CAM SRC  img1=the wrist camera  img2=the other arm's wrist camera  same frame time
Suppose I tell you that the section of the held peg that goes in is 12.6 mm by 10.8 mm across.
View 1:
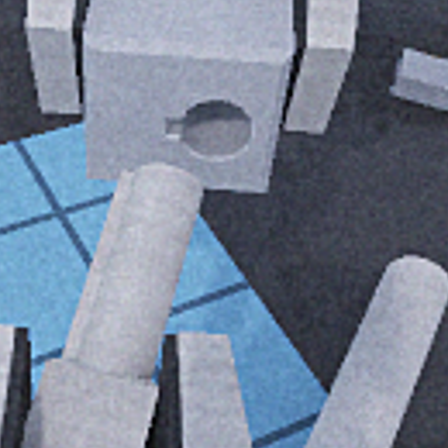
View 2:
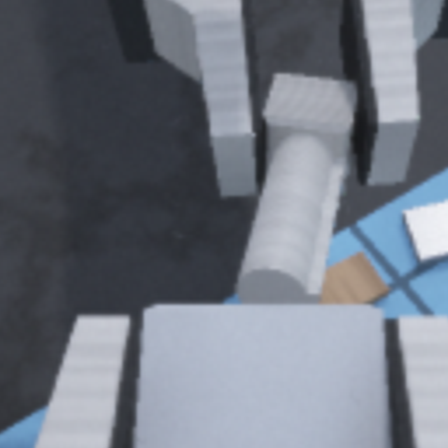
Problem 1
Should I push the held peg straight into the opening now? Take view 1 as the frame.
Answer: Not yet. Swing the held peg's rear end 10.2 deg to the right and 15.4 deg toward the viewer, pivoting on its tip. Move the held peg 6.6 mm to the right and 2.5 mm toward the viewer. Then slide it straight in.

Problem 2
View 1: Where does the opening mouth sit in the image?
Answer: [215, 131]

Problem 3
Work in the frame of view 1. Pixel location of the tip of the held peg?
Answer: [168, 185]

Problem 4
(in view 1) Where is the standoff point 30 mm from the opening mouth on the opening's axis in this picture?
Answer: [208, 278]

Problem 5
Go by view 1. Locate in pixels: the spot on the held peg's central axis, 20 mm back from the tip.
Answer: [133, 302]

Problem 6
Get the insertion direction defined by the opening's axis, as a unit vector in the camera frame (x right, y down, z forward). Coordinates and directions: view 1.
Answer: [0.10, -0.78, 0.61]

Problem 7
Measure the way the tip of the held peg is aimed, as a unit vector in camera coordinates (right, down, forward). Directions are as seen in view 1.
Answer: [0.27, -0.89, 0.36]

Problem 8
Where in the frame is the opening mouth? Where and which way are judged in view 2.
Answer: [225, 347]

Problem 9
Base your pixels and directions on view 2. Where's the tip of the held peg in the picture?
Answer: [271, 294]

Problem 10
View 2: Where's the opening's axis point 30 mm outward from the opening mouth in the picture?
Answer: [230, 174]

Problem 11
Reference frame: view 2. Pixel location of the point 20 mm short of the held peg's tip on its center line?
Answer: [292, 207]

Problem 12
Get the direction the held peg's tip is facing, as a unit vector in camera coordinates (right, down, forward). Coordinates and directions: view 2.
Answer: [-0.17, 0.72, -0.67]

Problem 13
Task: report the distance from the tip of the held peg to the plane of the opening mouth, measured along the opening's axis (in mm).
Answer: 9.9

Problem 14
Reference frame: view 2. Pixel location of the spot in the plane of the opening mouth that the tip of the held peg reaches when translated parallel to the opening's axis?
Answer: [271, 354]

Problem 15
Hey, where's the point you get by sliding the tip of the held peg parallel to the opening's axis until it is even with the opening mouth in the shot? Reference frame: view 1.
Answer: [172, 141]

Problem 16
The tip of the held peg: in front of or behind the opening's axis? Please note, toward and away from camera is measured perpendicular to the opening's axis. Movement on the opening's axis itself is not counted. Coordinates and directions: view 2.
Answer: Behind

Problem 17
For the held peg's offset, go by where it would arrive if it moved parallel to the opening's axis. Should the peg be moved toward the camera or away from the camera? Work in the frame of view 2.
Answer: toward the camera
